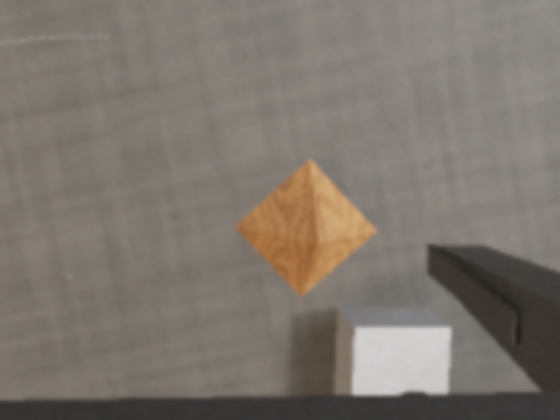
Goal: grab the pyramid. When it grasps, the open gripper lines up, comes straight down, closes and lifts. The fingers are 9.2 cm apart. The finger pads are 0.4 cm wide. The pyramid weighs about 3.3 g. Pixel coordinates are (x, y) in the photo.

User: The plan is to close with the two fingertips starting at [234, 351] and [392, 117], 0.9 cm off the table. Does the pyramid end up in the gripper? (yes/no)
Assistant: no
